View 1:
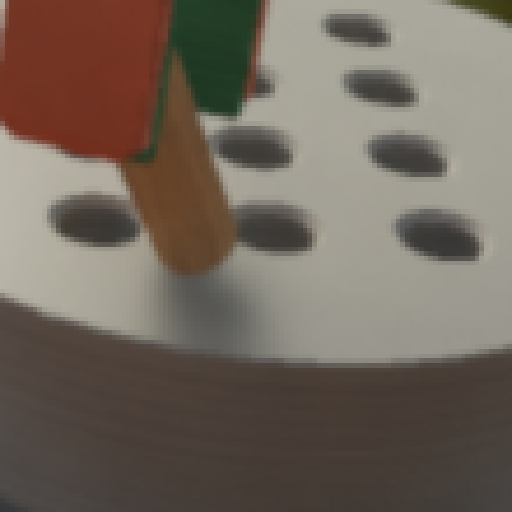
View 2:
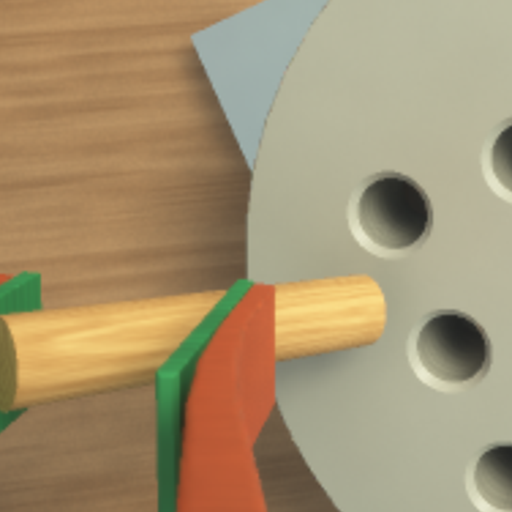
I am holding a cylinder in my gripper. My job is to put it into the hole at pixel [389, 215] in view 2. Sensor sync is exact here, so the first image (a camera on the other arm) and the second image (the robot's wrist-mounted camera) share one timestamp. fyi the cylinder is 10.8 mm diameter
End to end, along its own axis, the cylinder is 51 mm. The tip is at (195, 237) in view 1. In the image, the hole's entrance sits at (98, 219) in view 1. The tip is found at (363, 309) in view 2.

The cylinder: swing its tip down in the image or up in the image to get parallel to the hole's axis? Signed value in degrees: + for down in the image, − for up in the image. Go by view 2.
-6
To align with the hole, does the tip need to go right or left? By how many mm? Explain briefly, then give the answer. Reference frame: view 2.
Tip at (363, 309), hole at (389, 215)
Gap along the axis ≈ 3.1 mm
Pushed straight in, it lands at (370, 303)
Its miss has a component of 22.5 px left
Scale that way ≈ 6.21 px/mm
Offset = 22.5 / 6.21 = 3.6 mm
So: Right, 3.6 mm
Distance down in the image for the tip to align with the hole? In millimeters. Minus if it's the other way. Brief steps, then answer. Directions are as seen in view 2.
Tip at (363, 309), hole at (389, 215)
Gap along the axis ≈ 3.1 mm
Pushed straight in, it lands at (370, 303)
Its miss has a component of 89.3 px down in the image
Scale that way ≈ 6.31 px/mm
Offset = 89.3 / 6.31 = 14.2 mm
So: -14.2
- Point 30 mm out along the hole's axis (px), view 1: (115, 5)
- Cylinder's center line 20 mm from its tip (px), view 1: (160, 149)
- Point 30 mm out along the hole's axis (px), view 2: (311, 266)
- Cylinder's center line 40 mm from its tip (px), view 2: (97, 349)
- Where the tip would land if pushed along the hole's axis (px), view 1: (193, 258)
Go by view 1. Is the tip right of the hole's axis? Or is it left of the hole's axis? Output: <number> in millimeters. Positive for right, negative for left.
12.4
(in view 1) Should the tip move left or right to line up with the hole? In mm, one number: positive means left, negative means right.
12.4
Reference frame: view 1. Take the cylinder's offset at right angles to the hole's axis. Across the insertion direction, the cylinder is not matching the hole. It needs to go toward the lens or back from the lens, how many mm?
Back from the lens, 7.7 mm.
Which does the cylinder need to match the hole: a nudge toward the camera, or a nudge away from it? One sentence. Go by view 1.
It needs a nudge away from the camera.
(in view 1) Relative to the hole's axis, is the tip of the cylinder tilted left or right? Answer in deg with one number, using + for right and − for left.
16
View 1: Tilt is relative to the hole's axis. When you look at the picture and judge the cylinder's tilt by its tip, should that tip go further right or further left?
The tip should go further left.
